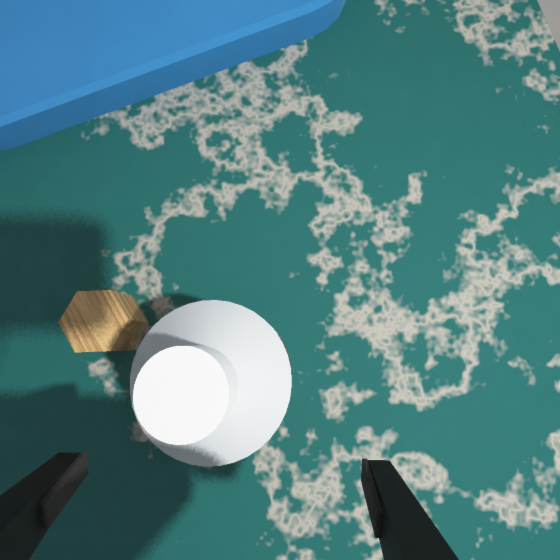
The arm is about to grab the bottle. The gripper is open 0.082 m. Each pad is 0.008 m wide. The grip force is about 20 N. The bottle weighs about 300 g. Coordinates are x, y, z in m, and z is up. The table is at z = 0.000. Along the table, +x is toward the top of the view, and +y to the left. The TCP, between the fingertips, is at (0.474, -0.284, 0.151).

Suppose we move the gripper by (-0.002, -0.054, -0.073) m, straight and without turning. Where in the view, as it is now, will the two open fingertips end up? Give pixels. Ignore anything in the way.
(273, 424) and (450, 428)

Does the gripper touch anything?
Yes.

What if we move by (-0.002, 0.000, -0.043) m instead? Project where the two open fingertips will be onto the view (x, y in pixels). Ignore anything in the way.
(137, 438) and (342, 443)

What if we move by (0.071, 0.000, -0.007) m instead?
(111, 237) and (351, 240)

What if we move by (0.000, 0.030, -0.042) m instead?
(62, 432) and (266, 437)

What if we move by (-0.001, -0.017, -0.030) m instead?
(172, 441) and (394, 447)

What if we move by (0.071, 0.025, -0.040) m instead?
(84, 259) and (278, 262)

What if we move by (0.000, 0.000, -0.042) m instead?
(137, 433) and (342, 438)
